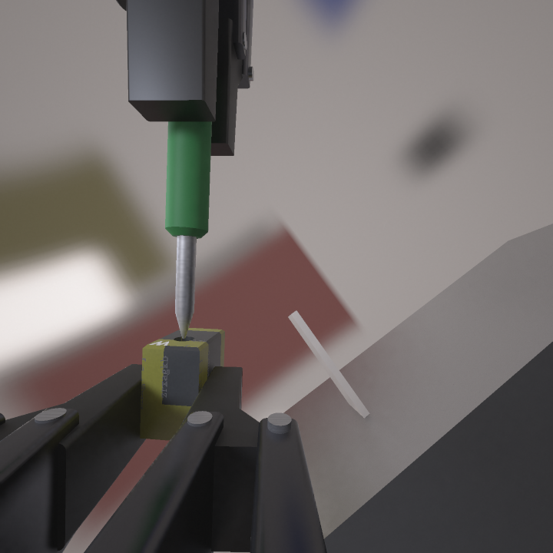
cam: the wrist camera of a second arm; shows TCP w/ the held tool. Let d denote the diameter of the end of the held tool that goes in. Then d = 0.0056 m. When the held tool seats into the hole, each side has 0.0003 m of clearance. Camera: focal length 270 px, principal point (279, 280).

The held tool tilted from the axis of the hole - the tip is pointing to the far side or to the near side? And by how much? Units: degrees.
0°
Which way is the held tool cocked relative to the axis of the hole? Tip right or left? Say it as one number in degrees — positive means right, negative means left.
0
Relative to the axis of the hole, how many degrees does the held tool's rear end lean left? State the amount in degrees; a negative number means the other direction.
0
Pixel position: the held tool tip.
(183, 338)
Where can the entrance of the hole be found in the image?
(184, 338)
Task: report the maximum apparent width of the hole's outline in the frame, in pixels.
21 px
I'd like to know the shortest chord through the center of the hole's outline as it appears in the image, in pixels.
5 px
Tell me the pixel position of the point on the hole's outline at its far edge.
(184, 336)
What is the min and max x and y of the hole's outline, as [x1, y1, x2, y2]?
[173, 336, 194, 341]
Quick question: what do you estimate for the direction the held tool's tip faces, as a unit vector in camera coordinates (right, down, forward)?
[-0.04, 1.00, 0.02]
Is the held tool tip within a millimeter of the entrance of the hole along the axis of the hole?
yes
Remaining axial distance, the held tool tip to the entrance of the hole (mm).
0.2 mm
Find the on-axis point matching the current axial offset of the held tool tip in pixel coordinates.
(184, 338)
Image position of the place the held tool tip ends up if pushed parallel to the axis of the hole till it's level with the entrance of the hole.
(183, 339)
